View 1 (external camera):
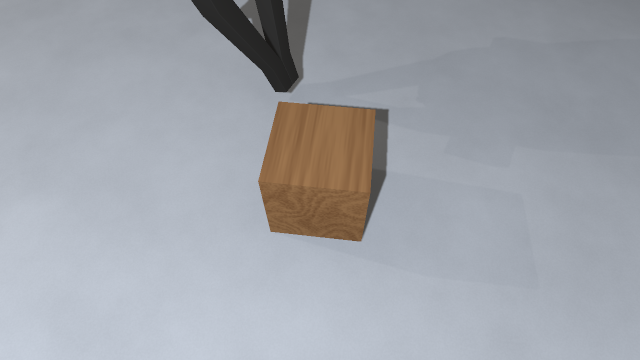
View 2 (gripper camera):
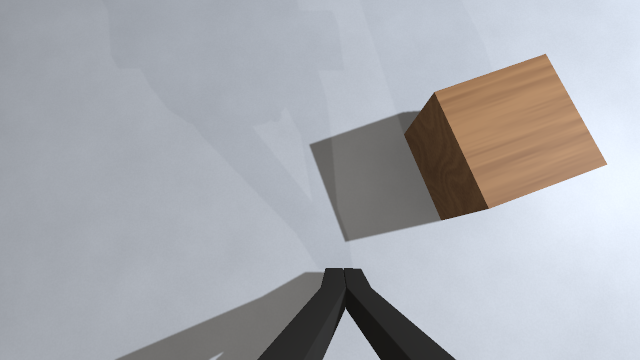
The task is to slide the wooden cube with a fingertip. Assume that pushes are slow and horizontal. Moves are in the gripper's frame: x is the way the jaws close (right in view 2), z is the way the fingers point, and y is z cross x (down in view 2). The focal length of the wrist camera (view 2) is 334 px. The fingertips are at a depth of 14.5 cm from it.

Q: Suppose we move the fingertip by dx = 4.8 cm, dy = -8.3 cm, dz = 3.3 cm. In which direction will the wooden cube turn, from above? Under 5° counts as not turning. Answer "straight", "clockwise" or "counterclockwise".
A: clockwise

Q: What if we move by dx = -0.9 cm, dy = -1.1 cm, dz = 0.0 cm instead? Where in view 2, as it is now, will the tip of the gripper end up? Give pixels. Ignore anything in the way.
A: (321, 253)

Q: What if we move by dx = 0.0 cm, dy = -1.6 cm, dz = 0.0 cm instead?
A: (343, 242)

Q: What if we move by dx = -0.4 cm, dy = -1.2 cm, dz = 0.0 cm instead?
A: (333, 251)
